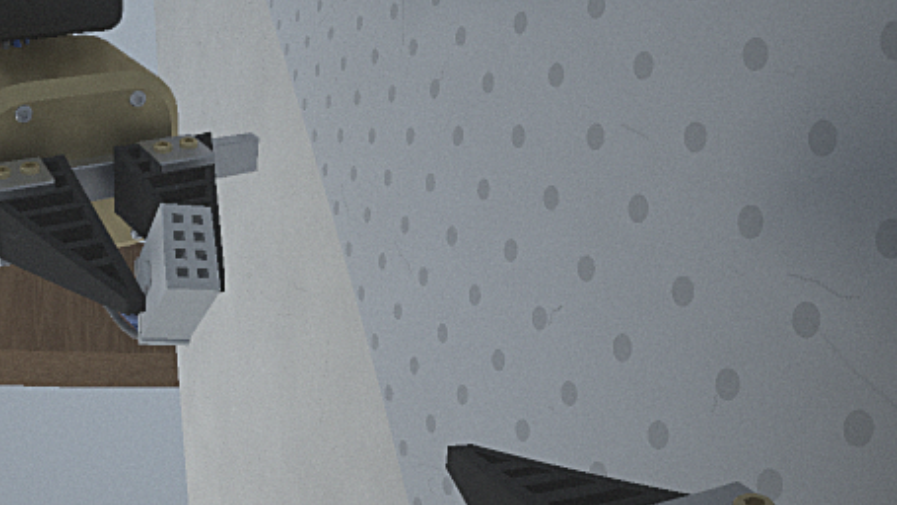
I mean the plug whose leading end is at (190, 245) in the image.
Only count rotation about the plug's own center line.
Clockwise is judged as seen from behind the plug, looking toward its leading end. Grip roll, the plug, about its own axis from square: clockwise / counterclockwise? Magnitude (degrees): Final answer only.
17° counterclockwise

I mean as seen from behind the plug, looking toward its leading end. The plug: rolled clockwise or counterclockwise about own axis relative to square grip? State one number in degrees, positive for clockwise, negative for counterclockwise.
-17

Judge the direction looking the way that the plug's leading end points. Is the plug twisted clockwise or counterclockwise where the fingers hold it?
counterclockwise
